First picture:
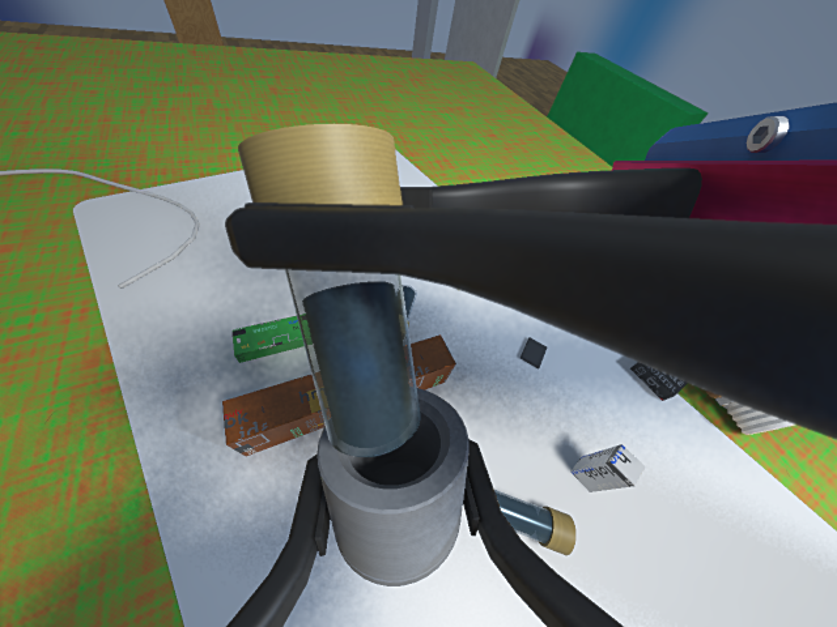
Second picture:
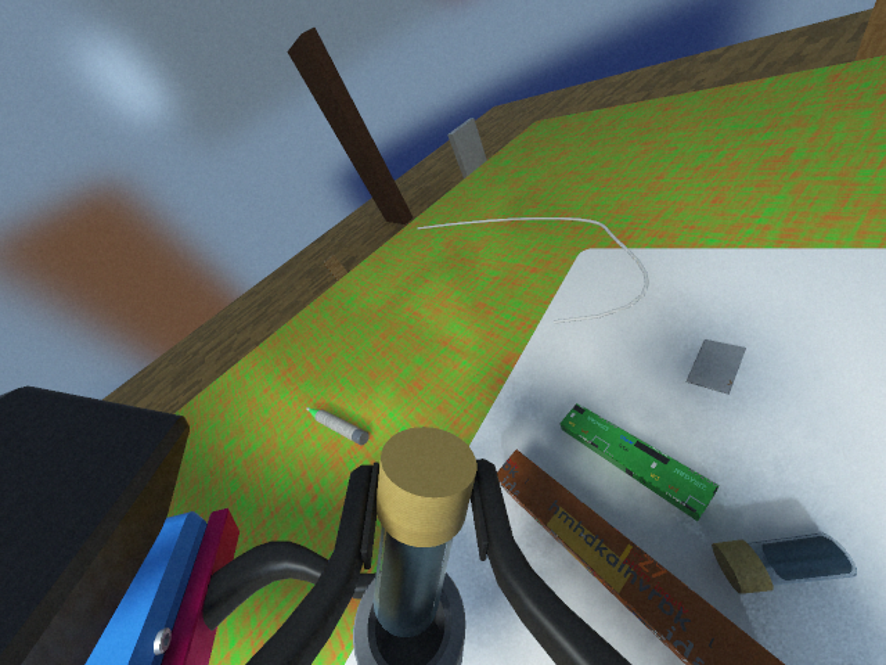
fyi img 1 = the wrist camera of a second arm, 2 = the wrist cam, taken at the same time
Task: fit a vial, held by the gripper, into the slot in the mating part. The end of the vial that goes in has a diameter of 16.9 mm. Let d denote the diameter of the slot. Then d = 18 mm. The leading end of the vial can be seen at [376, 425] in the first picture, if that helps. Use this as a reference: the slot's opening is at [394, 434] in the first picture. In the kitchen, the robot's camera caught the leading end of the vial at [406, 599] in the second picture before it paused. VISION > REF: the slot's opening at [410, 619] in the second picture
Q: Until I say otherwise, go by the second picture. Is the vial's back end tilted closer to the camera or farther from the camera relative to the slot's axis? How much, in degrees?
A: Farther, 7°
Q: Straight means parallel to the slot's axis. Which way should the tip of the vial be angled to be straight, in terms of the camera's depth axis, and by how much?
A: Away from the camera, 7°
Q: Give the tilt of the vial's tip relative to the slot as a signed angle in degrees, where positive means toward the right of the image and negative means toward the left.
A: -9°
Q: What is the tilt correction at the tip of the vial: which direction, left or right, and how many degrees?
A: Right, 9°
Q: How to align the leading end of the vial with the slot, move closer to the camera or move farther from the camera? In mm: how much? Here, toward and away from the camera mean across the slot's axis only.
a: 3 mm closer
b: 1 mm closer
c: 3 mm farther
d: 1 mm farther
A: a
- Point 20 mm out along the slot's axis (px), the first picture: [389, 347]
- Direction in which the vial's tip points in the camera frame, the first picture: [0.12, 0.94, 0.31]
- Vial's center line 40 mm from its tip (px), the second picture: [425, 480]
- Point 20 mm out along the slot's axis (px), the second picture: [407, 580]
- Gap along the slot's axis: 3 mm
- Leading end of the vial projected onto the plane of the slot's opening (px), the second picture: [406, 604]
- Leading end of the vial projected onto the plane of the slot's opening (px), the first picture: [377, 437]
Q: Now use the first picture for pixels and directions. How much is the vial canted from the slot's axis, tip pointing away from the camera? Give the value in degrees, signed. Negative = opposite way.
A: -10
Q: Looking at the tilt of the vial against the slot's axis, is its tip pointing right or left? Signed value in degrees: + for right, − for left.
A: 5
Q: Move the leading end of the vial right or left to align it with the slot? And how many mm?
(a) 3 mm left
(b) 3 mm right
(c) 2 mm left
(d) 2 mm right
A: b
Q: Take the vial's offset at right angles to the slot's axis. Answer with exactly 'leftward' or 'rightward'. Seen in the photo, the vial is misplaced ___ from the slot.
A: leftward
